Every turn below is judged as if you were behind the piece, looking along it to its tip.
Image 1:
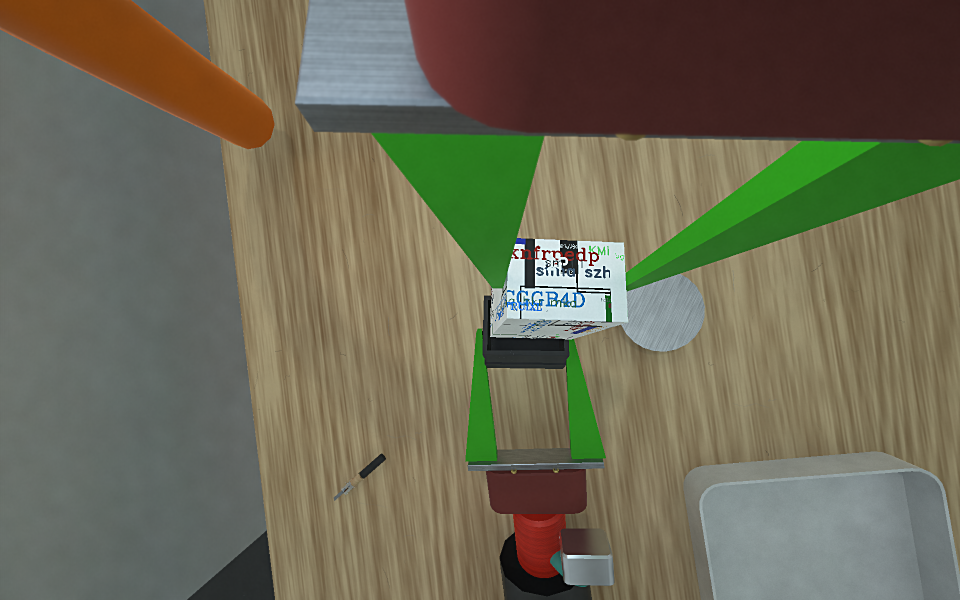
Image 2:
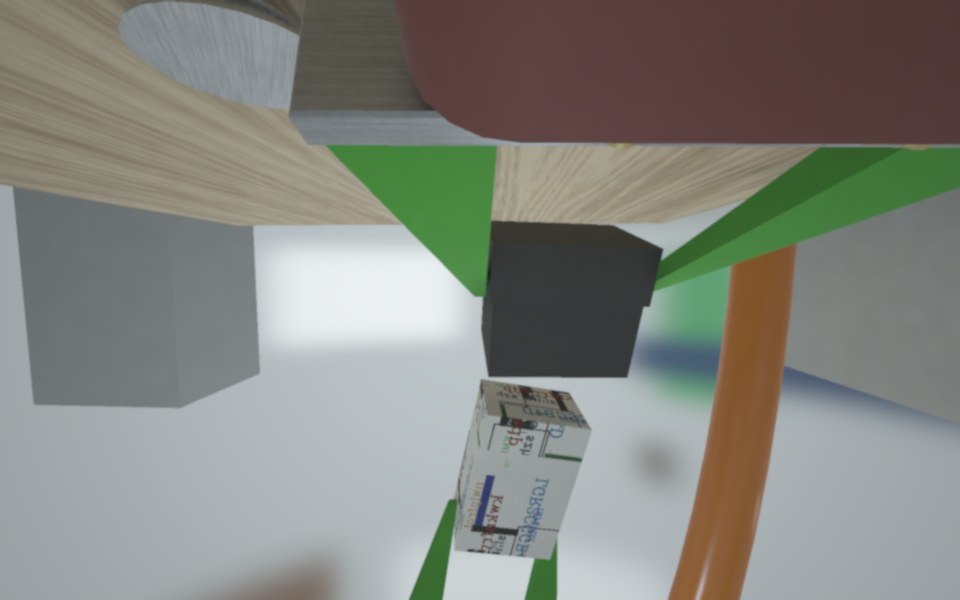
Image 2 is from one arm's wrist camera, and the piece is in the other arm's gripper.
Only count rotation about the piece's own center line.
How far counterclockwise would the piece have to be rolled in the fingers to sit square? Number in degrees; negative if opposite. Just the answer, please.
0.0
